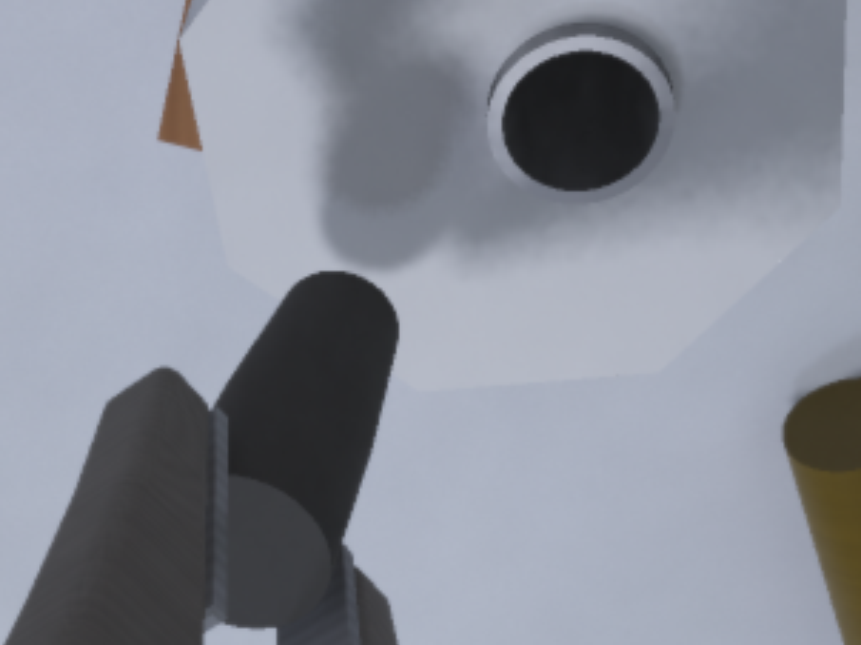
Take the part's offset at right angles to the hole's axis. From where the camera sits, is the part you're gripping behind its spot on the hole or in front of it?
Behind
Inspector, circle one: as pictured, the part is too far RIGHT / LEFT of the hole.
Left
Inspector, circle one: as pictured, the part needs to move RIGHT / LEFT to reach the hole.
Right
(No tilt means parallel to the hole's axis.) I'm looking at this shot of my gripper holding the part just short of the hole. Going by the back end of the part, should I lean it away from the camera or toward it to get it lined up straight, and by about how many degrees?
Away from the camera, 4°
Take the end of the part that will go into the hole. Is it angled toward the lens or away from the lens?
Away from the lens
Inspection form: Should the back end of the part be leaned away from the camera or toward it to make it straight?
The back end should be leaned 4° away from the camera.
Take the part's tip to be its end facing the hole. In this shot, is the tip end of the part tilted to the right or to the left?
It's tilted to the right.
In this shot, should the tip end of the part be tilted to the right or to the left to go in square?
It should be tilted to the left.
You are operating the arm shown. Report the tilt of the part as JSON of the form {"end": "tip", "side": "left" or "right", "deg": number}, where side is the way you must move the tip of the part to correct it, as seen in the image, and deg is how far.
{"end": "tip", "side": "left", "deg": 8}
